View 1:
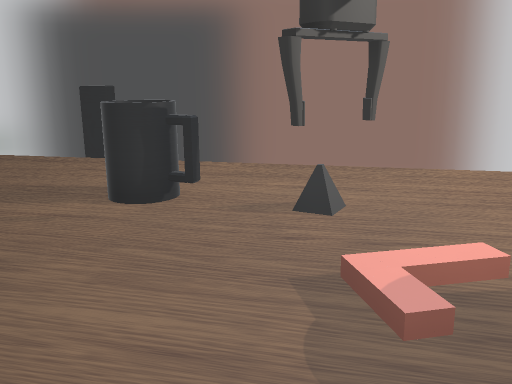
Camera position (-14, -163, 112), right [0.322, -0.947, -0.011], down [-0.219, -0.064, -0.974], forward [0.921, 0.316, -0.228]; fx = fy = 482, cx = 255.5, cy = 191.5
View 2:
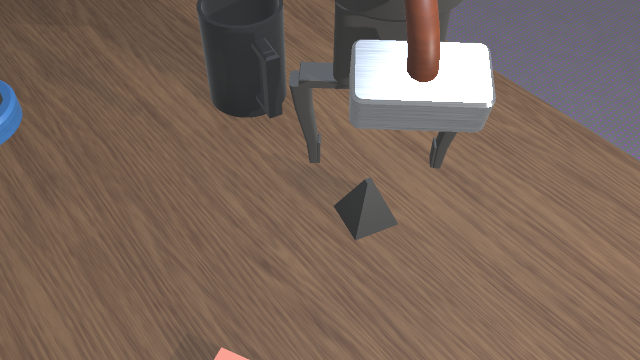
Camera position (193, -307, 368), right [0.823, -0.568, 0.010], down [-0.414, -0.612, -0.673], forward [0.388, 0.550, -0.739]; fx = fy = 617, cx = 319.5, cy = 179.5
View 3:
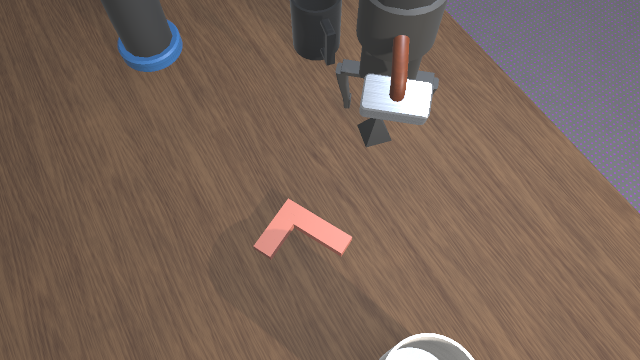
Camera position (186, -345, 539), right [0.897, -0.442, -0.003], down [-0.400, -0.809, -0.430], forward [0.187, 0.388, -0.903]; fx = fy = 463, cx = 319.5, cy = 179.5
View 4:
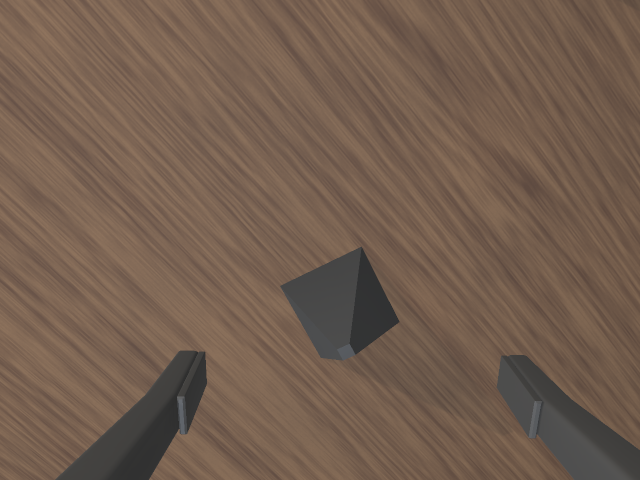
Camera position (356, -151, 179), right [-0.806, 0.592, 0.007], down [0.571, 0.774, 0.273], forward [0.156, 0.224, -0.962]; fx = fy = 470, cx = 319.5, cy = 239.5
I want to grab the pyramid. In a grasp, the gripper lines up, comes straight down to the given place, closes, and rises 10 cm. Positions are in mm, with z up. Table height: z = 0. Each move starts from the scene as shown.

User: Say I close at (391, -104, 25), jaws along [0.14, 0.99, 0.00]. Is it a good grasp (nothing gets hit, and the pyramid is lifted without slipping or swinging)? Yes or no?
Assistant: Yes

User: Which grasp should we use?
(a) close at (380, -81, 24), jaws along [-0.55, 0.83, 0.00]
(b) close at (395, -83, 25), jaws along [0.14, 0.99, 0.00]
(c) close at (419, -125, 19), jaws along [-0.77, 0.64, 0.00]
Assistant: (b)

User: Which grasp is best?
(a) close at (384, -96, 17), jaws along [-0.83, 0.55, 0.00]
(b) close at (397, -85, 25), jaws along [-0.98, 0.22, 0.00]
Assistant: (b)

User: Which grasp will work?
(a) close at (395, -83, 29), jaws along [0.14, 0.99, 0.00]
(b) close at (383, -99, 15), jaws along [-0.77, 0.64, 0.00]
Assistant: (a)

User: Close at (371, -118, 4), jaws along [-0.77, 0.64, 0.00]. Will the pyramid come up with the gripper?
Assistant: No.
